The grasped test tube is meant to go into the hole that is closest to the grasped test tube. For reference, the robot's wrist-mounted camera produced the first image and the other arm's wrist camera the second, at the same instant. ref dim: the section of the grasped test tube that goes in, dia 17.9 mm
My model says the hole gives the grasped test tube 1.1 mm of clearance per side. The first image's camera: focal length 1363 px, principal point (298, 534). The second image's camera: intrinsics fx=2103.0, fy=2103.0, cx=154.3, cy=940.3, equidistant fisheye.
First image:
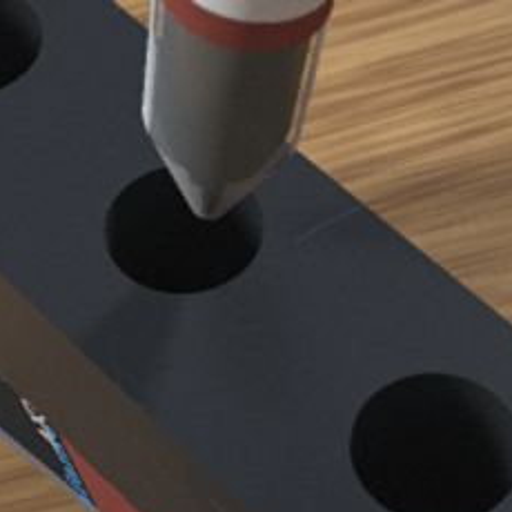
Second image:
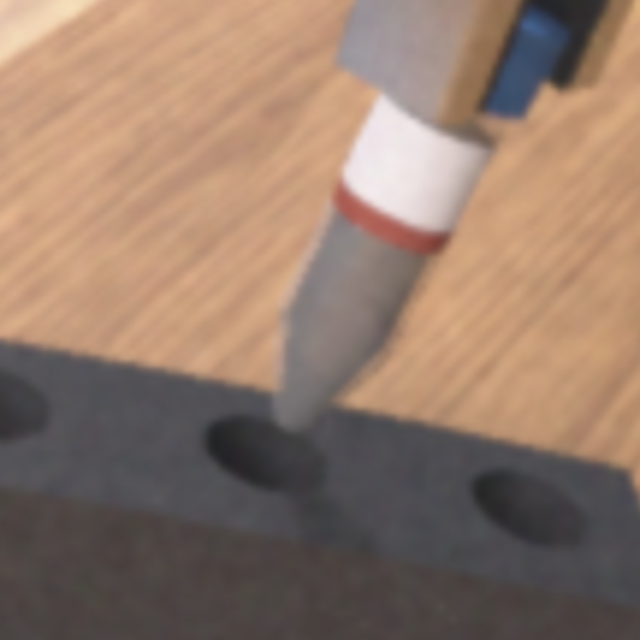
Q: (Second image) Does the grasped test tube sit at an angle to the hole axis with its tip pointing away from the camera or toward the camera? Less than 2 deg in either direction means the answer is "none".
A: Toward
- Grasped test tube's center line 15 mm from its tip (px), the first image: (222, 121)
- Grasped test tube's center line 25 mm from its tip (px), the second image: (358, 283)
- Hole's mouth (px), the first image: (184, 227)

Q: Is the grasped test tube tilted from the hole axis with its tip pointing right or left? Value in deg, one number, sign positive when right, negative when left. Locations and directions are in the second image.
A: -5

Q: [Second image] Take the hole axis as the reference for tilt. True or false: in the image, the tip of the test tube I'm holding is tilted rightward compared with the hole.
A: False
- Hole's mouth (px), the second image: (266, 453)
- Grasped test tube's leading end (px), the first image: (208, 204)
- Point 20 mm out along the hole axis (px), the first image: (170, 114)
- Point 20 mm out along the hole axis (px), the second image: (306, 344)
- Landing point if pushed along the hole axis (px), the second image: (280, 447)
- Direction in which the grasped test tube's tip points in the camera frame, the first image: [-0.16, 0.40, 0.90]
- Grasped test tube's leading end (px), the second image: (289, 423)

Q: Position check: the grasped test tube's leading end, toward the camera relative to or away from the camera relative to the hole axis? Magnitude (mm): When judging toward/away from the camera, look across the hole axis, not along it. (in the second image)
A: 3.0 mm away

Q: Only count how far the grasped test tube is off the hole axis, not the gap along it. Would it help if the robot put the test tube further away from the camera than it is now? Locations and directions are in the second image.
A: No

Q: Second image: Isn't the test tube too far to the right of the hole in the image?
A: Yes

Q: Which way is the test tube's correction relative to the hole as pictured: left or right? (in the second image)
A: Left
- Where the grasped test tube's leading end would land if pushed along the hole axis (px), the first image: (210, 228)
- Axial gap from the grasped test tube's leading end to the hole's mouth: 4.6 mm

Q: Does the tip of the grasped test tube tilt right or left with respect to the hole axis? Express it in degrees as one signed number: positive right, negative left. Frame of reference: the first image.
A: -9

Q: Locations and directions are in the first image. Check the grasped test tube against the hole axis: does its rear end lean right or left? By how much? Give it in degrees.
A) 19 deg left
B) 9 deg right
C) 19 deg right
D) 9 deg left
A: B

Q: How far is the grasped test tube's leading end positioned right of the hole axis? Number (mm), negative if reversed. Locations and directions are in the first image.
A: 3.3

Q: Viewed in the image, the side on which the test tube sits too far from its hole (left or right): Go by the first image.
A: Right

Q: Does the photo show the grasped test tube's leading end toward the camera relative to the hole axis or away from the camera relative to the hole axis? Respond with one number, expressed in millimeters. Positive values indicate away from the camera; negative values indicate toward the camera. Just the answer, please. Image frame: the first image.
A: -0.4
